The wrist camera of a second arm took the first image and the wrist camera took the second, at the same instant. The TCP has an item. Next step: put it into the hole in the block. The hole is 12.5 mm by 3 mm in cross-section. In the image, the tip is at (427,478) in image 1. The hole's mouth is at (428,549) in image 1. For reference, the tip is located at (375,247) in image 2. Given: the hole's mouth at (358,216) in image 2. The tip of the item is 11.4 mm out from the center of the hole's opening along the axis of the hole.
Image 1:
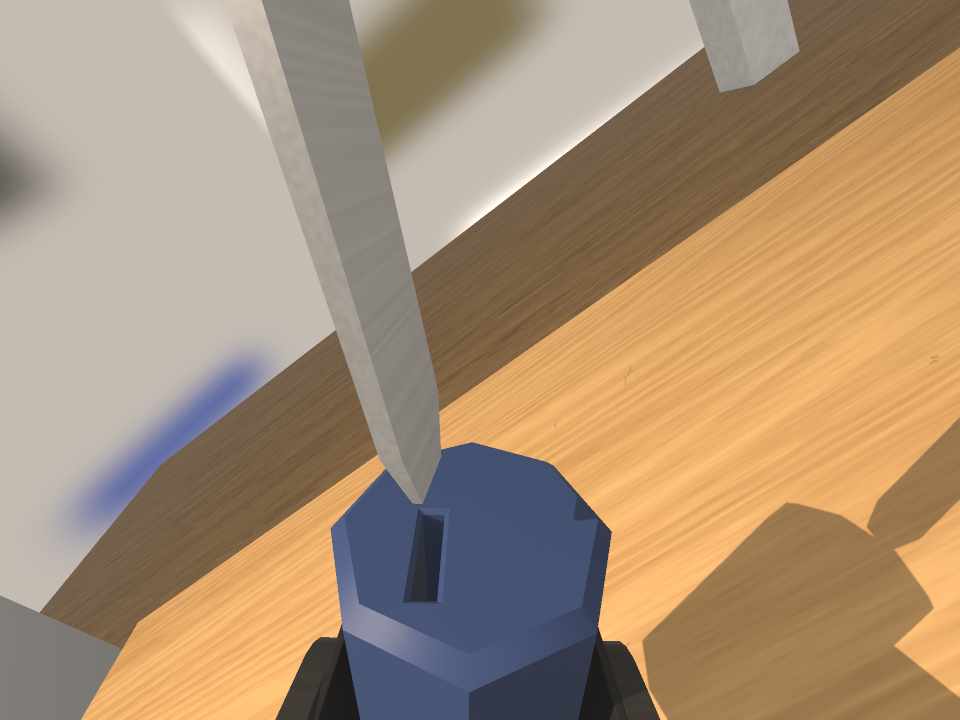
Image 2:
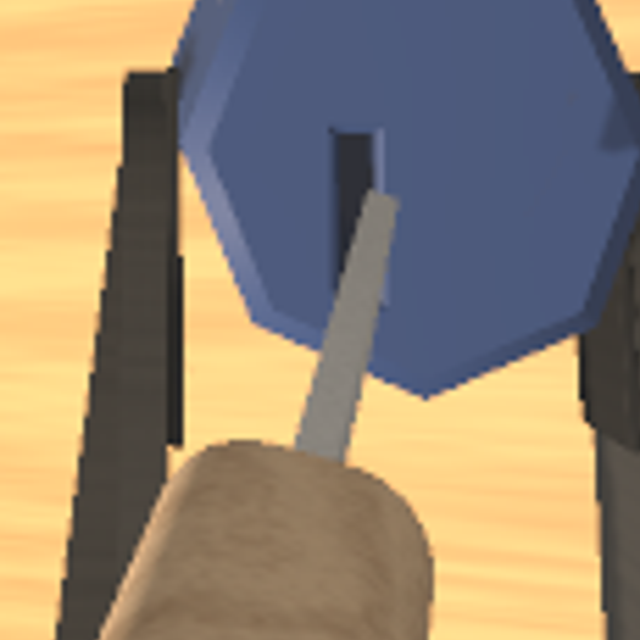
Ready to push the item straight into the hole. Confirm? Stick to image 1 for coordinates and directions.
Not yet. Tilt the item's rear end 10° right, pivoting on its tip. Turn it 12° counterclockwise, as seen from its rear end. Then guide it straight in.
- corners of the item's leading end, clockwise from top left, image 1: (432,456), (441,456), (422,504), (412,503)
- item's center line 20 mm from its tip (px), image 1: (382,315)
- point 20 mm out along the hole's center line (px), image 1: (422,413)
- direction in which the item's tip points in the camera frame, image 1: [0.15, 0.87, 0.46]
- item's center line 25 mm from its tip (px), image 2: (349,349)
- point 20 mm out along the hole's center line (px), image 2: (383,272)
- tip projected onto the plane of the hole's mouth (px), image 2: (361,217)
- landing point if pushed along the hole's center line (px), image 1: (431,550)
